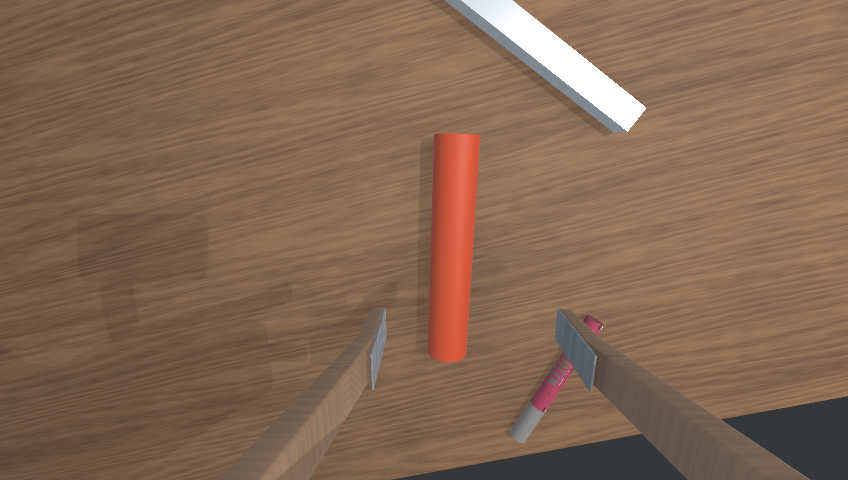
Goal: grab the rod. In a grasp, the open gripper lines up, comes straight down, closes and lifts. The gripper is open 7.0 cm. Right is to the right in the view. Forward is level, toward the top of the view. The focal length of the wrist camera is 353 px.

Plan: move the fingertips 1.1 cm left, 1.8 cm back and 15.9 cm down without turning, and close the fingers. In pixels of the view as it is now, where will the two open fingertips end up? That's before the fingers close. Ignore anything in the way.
[397, 254] and [478, 254]

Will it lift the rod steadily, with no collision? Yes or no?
Yes

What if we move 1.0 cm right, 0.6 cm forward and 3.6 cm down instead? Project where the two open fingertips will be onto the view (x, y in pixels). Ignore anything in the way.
[414, 278] and [553, 278]

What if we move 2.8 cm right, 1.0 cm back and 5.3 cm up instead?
[465, 447] and [725, 451]
